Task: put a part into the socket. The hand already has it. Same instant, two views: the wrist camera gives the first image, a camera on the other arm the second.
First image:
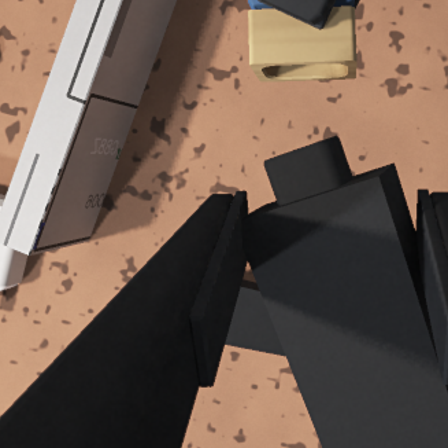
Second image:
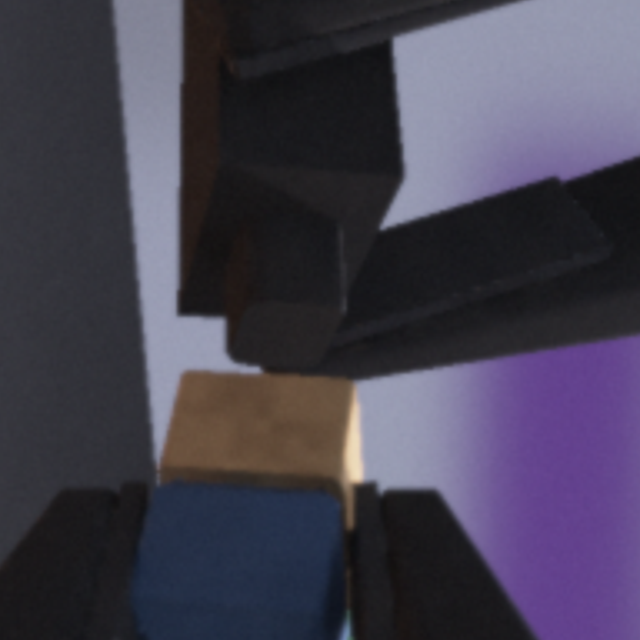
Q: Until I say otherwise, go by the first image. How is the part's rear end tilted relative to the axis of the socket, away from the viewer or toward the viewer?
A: away
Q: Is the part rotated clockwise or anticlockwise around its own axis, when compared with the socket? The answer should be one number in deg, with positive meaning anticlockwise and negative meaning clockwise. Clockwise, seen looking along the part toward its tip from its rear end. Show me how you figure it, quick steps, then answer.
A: Across its tip, its midline runs from (269, 158) to (333, 136)
Matched to the socket, that would run from (266, 159) to (334, 136)
So it's rolled about 16° anticlockwise
So: 16
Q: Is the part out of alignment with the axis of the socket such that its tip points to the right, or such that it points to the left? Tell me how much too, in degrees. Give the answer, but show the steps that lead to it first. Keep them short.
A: Tip at (300, 147)
50 mm back along its center line: (380, 373)
If it were straight, that would be at (308, 399)
The difference has a component of 74.4 px to the right
At about 4.89 px/mm, that's 74.4 / 4.89 = 15.2 mm
Its rear end leans asin(15.2 / 50) = 18° that way, so its tip points to the left
So: left, 18°
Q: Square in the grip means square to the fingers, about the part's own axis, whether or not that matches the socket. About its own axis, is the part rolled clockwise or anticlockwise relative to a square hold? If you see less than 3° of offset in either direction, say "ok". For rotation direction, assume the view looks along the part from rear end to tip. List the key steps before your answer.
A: Across its tip, its midline runs from (269, 158) to (333, 136)
Square in the fingers, that would run from (267, 159) to (334, 136)
So it's rolled about 15° anticlockwise
So: anticlockwise
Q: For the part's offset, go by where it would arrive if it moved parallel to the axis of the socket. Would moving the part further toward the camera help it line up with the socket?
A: Yes
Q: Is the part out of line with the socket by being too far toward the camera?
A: No
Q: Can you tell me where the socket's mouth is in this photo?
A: (305, 72)
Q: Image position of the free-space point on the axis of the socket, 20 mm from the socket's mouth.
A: (308, 171)
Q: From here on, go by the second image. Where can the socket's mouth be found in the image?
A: (276, 448)
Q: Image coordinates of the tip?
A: (284, 336)
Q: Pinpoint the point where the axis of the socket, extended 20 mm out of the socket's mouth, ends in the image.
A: (305, 290)
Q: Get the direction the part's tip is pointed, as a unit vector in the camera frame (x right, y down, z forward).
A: [0.03, 0.93, -0.38]
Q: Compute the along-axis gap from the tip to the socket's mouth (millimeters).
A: 15.1 mm
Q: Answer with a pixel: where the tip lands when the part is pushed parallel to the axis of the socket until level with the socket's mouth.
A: (261, 457)
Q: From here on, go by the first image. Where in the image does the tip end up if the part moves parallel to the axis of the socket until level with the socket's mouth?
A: (298, 74)
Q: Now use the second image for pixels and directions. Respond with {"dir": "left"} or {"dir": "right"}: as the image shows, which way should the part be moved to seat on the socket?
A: {"dir": "right"}
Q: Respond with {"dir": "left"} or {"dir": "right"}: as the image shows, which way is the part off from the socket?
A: {"dir": "left"}
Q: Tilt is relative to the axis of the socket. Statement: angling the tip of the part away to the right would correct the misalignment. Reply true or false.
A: false
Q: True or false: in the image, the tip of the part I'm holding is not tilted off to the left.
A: True
